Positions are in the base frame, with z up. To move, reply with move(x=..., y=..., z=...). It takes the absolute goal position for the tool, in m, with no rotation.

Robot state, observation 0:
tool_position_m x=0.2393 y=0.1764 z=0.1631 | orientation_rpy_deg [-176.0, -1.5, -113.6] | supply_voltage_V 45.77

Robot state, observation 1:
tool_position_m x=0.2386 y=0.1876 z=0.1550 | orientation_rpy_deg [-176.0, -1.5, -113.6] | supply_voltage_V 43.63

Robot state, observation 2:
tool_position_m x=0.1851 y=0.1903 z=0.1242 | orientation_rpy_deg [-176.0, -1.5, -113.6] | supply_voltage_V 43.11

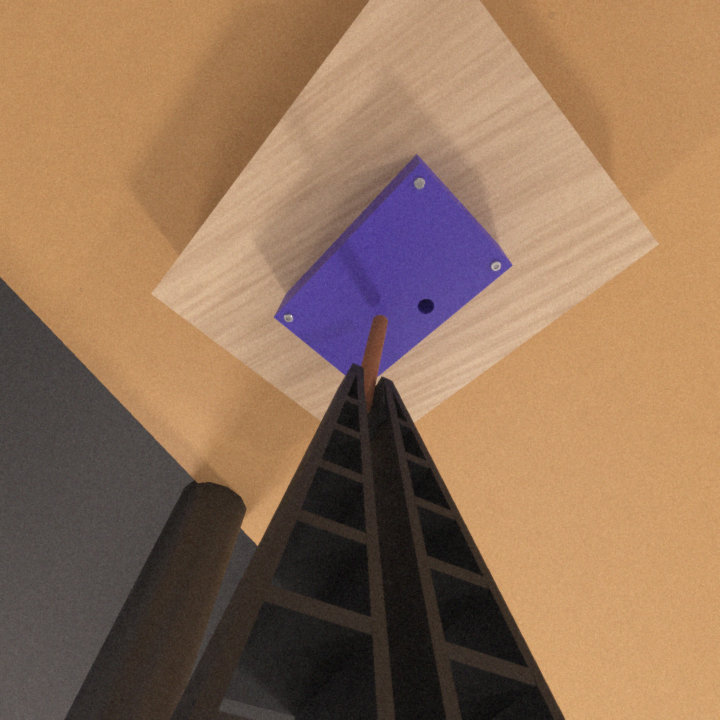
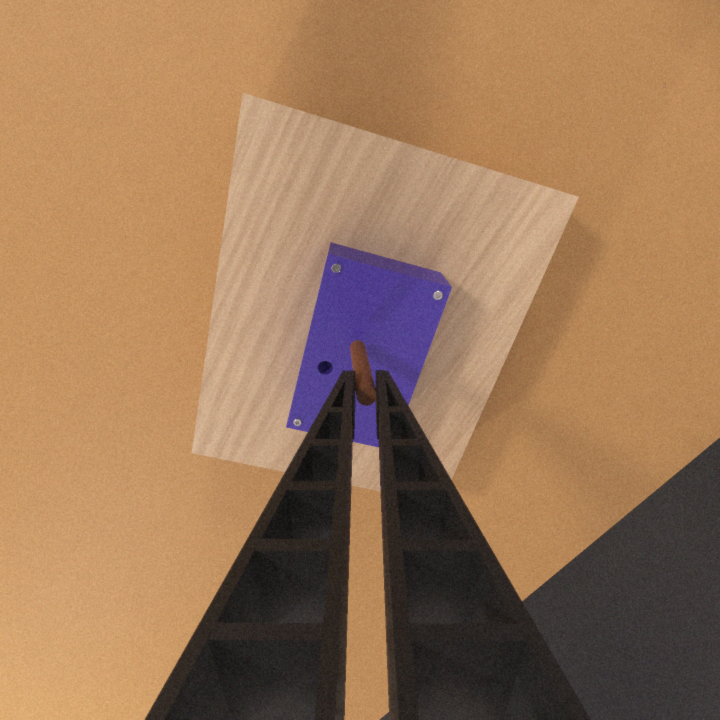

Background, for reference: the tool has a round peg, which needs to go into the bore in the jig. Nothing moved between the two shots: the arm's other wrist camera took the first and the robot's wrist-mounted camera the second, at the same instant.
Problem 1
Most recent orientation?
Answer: [-176.0, -1.5, -113.6]
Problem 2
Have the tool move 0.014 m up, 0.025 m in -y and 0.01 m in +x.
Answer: move(x=0.1951, y=0.1653, z=0.1382)
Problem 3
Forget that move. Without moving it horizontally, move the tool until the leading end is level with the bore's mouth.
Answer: move(x=0.1851, y=0.1903, z=0.1166)
